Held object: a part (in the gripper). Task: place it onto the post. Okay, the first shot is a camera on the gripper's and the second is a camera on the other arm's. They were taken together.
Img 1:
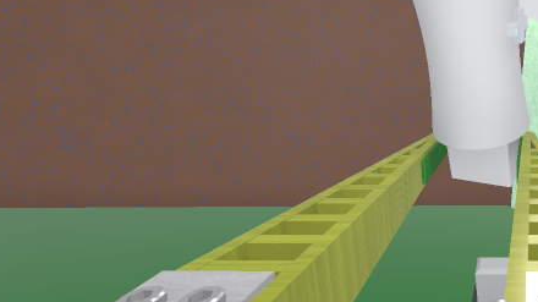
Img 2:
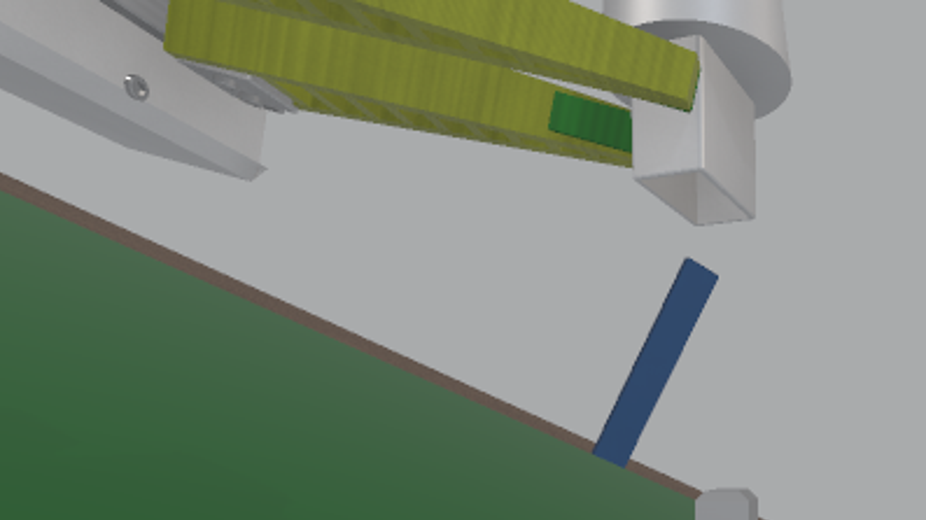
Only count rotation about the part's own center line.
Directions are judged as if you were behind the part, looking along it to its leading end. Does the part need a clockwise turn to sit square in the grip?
No
